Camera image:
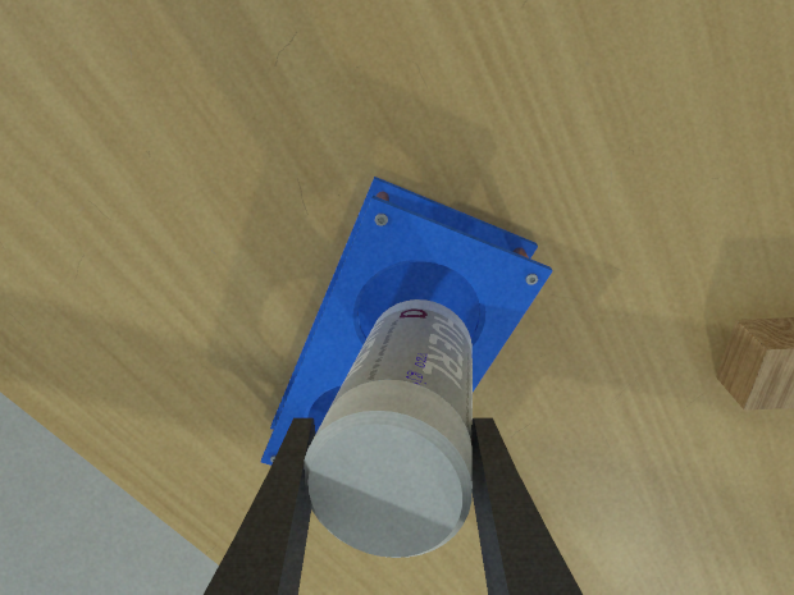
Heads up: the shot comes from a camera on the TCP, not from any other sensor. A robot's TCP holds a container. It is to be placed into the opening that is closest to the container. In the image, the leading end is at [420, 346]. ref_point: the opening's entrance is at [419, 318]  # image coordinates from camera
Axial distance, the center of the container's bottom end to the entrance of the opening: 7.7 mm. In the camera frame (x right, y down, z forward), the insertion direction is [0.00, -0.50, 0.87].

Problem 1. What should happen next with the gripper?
Swing the container's back end 7.3° right and 14.3° away from the camera, pivoting on its leading end. Shift the container 7.3 mm toward the camera. Then slide it straight in.
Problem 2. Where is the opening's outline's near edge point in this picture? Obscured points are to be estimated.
[414, 264]
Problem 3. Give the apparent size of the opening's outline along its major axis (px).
123 px
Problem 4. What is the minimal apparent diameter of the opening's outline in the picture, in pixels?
102 px
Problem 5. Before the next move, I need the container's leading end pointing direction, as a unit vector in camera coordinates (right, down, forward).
[0.15, -0.28, 0.95]
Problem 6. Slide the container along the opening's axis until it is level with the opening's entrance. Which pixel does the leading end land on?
[419, 334]
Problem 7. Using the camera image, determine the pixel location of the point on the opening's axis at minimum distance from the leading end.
[420, 330]
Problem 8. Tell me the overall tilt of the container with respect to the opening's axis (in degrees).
16.0°
